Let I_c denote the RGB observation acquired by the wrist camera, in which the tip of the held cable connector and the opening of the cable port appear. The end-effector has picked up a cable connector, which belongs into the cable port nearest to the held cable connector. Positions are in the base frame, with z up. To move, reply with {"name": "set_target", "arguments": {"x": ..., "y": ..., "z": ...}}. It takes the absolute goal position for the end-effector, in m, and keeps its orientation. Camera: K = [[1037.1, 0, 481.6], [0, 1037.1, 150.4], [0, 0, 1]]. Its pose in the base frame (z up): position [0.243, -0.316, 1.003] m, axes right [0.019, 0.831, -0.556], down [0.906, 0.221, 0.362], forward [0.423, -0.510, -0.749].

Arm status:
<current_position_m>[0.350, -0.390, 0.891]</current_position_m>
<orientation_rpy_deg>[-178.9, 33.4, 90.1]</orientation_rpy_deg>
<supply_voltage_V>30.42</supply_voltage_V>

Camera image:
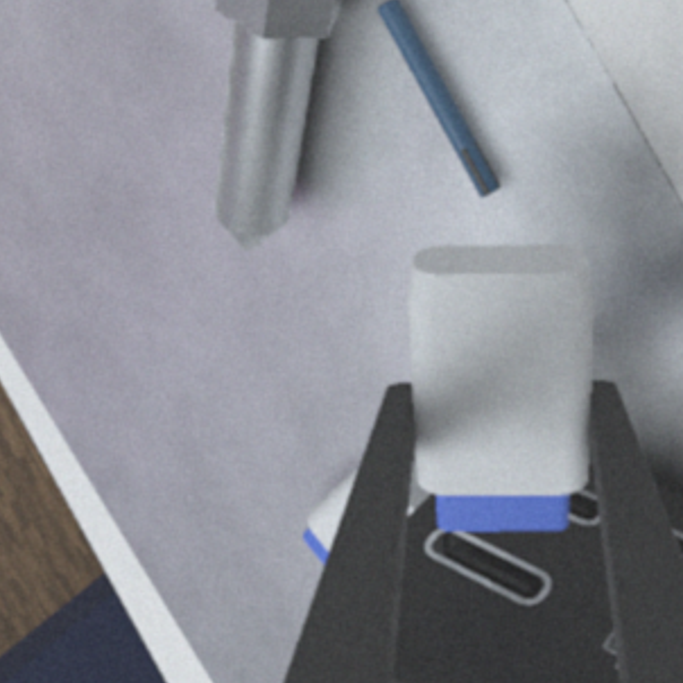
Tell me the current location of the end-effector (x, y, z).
[0.350, -0.390, 0.891]
